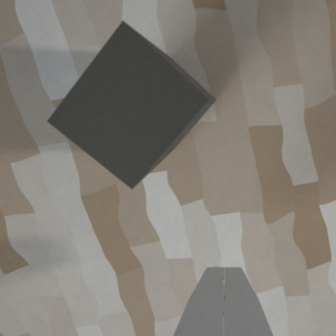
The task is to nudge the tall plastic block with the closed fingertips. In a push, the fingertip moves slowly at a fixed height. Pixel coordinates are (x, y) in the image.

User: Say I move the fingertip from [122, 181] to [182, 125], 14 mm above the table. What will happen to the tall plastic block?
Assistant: It slides, and turns counterclockwise by about 45° (seen from above).
